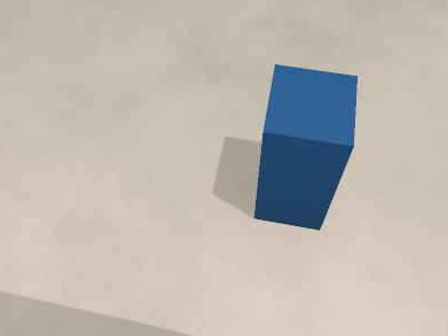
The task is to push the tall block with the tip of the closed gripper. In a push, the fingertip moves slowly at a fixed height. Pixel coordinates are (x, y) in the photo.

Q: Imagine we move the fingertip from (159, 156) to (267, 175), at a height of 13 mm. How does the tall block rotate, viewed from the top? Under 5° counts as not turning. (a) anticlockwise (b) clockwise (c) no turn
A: c
